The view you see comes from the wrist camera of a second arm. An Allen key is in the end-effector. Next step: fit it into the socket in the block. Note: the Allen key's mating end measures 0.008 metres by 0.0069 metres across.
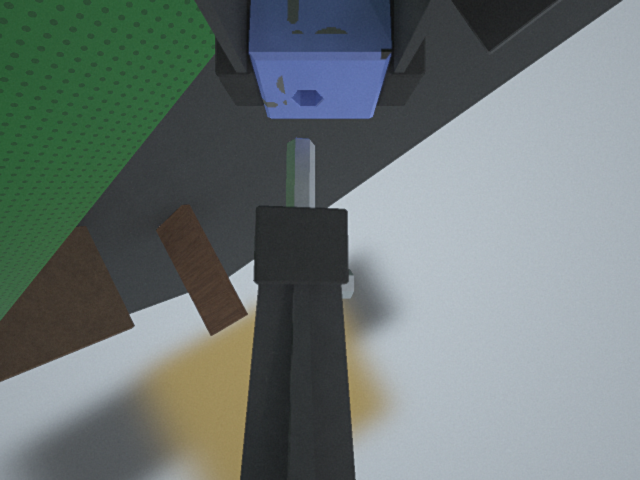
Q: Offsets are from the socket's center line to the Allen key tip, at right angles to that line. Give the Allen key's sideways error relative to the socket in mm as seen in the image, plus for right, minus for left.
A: -1.6 mm
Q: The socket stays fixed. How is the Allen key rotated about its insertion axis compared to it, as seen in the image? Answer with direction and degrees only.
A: clockwise 11 degrees
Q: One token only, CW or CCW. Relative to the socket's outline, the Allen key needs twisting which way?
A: CCW
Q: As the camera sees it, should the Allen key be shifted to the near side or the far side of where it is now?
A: the near side
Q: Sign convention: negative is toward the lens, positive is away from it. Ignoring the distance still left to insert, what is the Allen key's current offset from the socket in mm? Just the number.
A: 6.9
